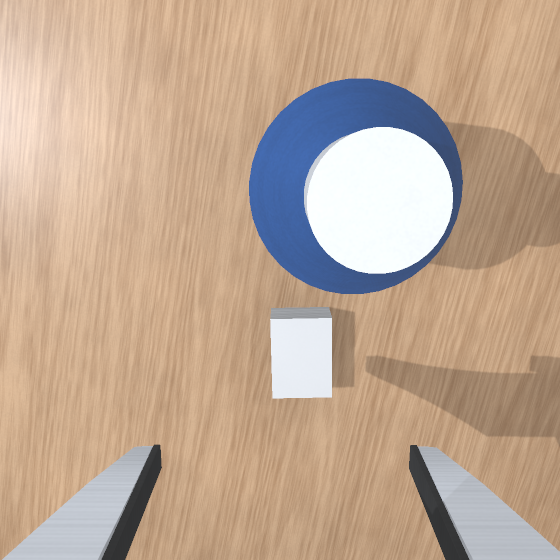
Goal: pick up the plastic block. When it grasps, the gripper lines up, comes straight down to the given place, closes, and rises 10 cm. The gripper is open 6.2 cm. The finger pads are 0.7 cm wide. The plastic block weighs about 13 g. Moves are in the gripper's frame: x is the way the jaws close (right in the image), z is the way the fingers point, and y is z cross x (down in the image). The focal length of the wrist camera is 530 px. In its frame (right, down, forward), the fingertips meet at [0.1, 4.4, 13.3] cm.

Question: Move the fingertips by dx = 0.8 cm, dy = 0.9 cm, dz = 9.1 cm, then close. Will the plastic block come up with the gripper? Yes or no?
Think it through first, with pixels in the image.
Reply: Open fingertips: [230, 357] and [377, 357]
Their height above the table: 1.1 cm
Way in: clear.
The fingers overlap it by 0.5 cm from their tips.
Width at the pads: 2.4 cm
Once gripped, the pads press on it head-on.
Weight: about 13 g
Center of mass: [301, 351], 0.1 cm horizontally from the middle of where it's gripped
The pads can hold that.
Answer: Yes
